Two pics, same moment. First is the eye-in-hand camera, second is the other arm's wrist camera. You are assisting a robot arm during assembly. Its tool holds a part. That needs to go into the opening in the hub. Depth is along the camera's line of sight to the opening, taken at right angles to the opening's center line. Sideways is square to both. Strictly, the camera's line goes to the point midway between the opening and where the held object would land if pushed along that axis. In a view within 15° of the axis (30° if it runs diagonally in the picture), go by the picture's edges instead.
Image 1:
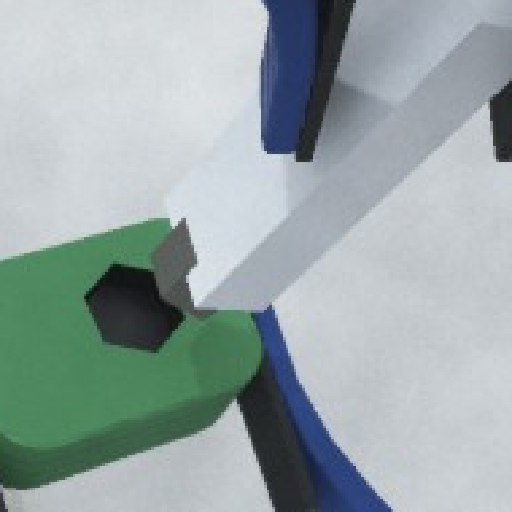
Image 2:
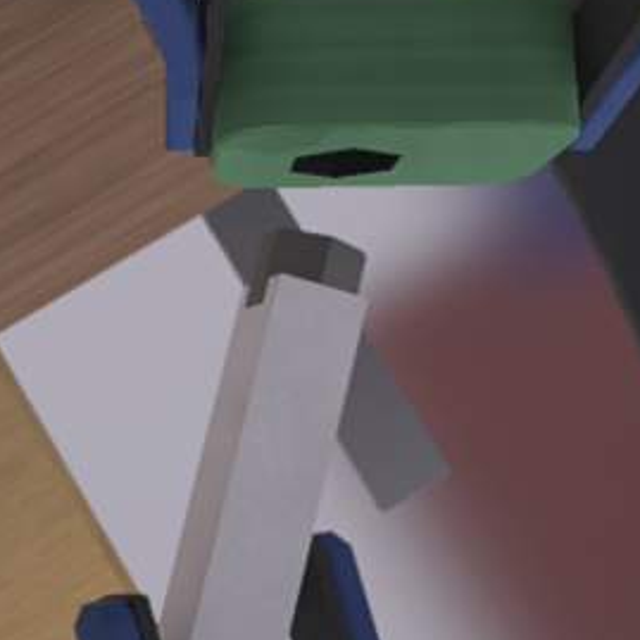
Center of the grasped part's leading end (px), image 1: (189, 280)
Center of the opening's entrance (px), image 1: (134, 307)
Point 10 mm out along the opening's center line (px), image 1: (153, 272)
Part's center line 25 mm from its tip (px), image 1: (298, 166)
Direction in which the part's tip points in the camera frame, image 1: [-0.45, 0.50, 0.74]
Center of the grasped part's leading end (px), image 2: (314, 243)
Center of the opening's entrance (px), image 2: (344, 163)
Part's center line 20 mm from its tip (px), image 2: (273, 412)
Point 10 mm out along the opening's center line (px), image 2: (347, 247)
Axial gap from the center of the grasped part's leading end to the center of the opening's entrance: 1.0 cm
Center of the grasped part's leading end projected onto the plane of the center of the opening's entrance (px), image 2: (311, 159)
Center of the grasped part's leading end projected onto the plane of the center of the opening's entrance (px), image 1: (169, 314)
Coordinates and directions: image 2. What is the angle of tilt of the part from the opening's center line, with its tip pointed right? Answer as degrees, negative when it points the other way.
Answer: 15
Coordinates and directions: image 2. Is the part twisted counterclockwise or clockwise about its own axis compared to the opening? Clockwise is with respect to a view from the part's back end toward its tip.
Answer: Clockwise
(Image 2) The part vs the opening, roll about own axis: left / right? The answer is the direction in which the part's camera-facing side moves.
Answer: Right
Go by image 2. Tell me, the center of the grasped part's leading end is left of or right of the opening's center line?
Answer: Left
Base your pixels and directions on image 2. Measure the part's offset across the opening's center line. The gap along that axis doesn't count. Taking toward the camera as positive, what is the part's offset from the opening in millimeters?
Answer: 3 mm
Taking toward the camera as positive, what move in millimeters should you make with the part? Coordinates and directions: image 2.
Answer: -3 mm
